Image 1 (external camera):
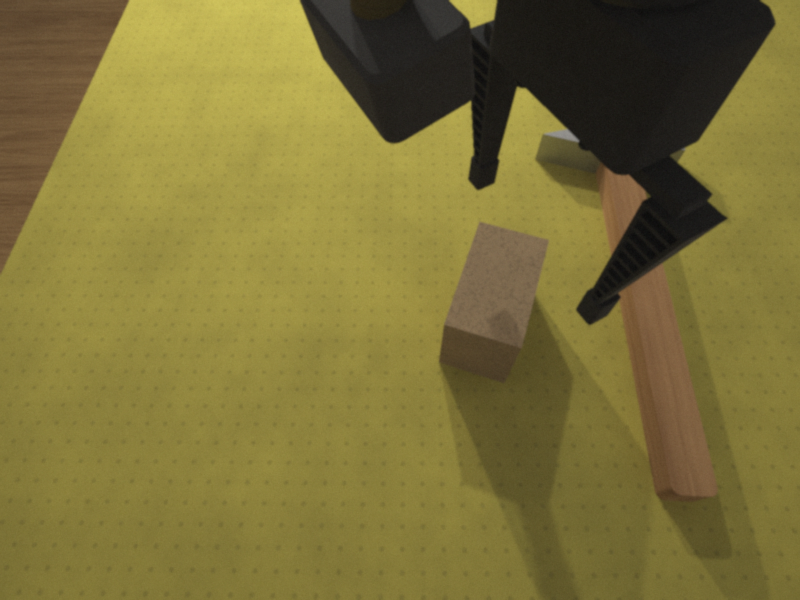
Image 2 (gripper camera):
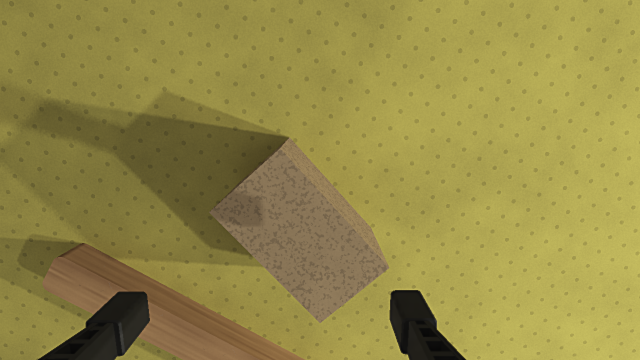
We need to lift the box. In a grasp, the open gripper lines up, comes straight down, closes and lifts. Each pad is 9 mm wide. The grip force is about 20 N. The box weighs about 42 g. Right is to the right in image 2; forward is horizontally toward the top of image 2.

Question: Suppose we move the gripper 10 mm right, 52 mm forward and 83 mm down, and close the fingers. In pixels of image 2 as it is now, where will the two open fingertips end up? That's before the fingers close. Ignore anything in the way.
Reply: (232, 128) and (380, 128)

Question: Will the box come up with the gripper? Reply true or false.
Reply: false
